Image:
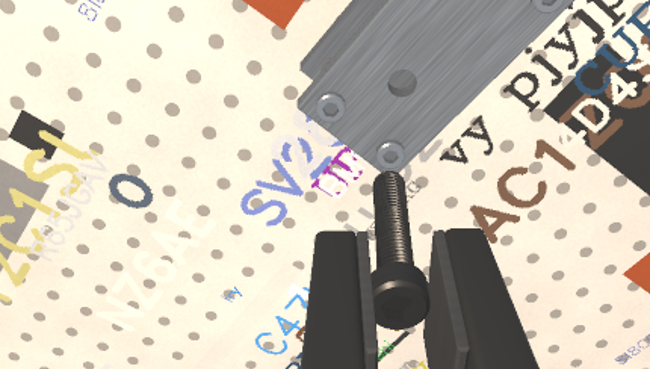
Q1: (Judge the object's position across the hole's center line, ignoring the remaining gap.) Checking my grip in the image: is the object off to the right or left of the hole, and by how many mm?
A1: Left, 5.4 mm
